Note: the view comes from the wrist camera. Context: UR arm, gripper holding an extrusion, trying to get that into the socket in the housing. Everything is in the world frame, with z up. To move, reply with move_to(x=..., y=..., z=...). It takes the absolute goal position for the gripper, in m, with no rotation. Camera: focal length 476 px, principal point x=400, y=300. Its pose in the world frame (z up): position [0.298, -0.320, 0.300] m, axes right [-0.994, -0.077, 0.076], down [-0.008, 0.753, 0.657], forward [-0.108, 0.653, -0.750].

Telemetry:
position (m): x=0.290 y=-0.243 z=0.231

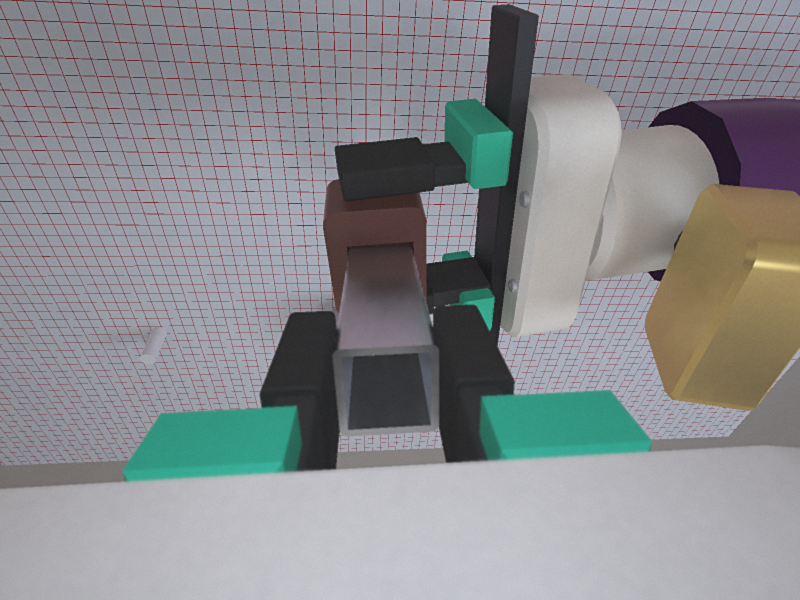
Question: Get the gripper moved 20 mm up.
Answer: move_to(x=0.290, y=-0.243, z=0.251)
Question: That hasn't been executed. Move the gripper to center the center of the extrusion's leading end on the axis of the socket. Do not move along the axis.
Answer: move_to(x=0.290, y=-0.243, z=0.231)
